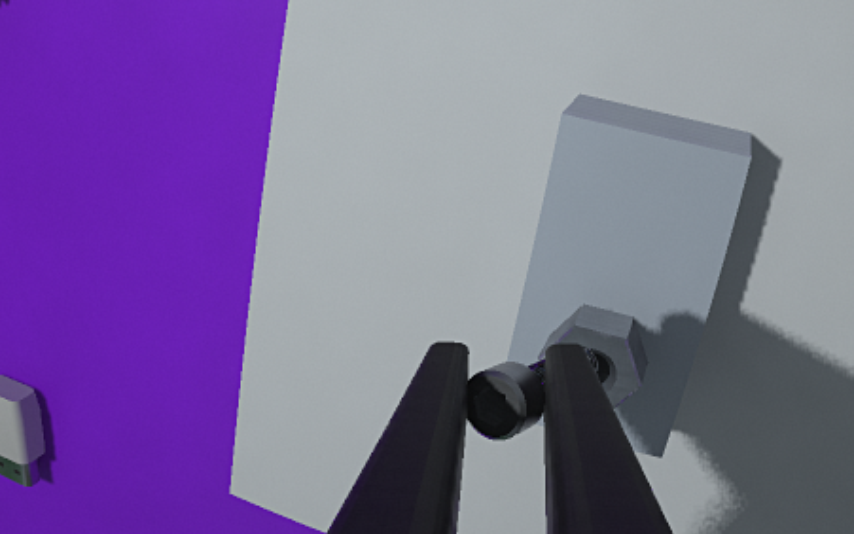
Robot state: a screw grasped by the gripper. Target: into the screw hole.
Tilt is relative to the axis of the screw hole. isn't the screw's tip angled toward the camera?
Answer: no

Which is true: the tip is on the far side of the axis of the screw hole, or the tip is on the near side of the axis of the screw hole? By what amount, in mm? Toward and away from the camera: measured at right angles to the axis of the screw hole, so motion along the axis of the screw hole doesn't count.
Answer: near side, 7.7 mm

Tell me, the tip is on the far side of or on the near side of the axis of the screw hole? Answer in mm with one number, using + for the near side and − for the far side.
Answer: 7.7

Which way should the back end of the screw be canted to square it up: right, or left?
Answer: It should be canted right.

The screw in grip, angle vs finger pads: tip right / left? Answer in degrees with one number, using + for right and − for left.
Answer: 30

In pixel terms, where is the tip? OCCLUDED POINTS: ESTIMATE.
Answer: (580, 364)

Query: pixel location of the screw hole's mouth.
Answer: (589, 373)

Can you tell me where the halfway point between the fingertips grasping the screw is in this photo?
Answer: (506, 370)

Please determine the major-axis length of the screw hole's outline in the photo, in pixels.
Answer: 39 px

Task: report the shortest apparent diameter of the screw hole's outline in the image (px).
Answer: 34 px

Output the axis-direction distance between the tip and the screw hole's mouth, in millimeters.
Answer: 12.4 mm

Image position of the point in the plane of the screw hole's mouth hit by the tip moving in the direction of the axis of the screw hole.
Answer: (594, 329)

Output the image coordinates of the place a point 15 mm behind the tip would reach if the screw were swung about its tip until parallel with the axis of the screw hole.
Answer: (559, 414)
